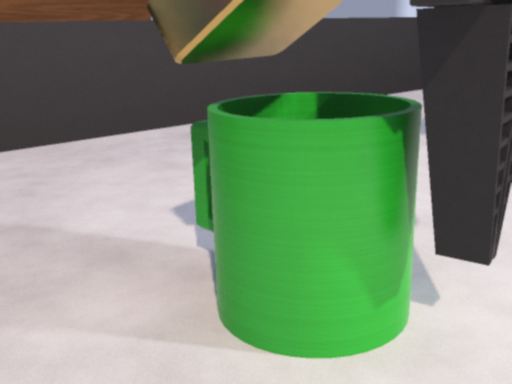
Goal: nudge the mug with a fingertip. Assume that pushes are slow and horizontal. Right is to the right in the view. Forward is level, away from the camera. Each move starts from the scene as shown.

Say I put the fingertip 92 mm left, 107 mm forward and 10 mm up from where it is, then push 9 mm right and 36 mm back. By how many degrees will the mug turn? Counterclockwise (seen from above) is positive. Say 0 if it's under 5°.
12

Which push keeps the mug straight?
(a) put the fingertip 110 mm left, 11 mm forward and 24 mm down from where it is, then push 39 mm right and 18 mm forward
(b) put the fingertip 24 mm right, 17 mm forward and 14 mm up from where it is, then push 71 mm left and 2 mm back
(a)
